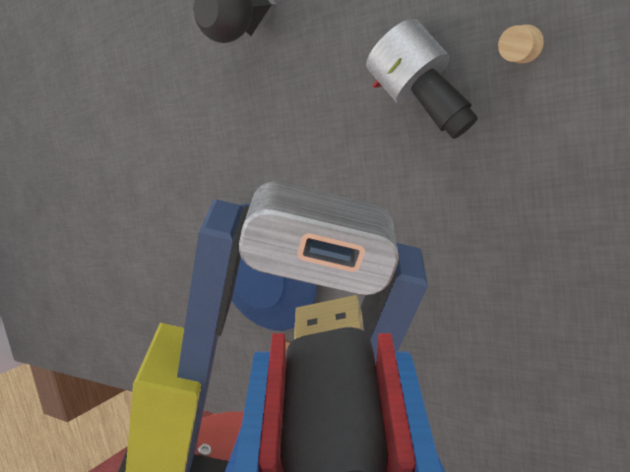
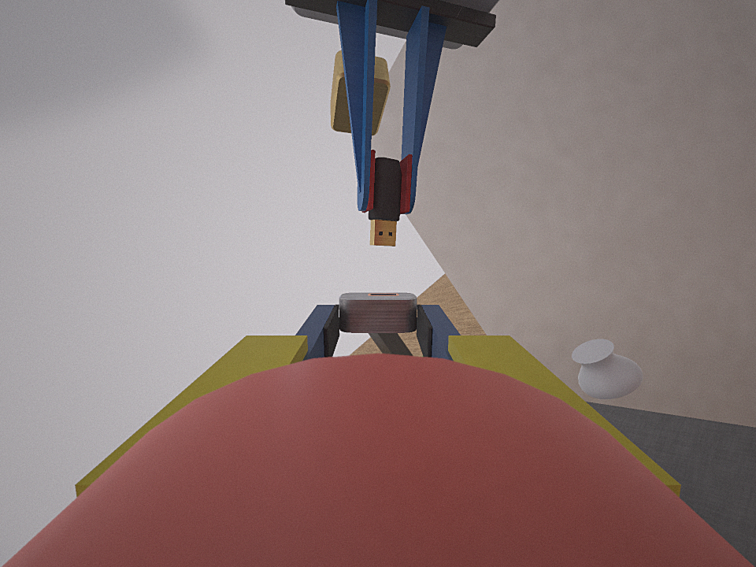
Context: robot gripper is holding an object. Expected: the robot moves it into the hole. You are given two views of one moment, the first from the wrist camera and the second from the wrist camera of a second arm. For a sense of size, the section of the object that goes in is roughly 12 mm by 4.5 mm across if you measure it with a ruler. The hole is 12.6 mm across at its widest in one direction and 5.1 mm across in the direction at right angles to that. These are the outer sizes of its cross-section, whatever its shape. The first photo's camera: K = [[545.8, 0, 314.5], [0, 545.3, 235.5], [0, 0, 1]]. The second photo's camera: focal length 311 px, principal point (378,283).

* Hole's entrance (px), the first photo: (331,252)
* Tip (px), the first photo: (328,309)
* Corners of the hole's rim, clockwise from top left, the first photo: (307,237), (360,250), (354,268), (302,255)
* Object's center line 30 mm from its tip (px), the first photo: (333,435)
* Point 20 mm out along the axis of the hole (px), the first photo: (328,305)
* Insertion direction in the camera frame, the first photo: [0.05, -0.50, 0.87]
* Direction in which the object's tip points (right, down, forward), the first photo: [0.00, -0.48, 0.88]
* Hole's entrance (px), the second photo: (383,294)
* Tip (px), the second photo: (382,245)
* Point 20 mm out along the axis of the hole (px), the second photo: (383,253)
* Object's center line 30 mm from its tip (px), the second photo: (385,181)
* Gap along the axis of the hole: 23 mm
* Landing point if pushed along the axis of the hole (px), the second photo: (382,294)
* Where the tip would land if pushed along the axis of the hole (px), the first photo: (331,247)

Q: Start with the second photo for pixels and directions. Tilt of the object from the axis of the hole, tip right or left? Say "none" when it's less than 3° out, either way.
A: none

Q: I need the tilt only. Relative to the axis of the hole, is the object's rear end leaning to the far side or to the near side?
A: Far side

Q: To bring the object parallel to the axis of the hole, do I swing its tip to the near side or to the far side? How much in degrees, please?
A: Far side, 2°

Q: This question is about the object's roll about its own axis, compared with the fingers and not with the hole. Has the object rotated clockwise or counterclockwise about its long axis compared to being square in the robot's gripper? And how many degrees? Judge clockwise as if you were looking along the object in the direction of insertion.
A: Counterclockwise, 15°

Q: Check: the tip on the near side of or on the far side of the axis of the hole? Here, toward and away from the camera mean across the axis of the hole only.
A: Far side

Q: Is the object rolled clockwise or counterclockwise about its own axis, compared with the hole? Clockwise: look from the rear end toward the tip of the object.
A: Counterclockwise
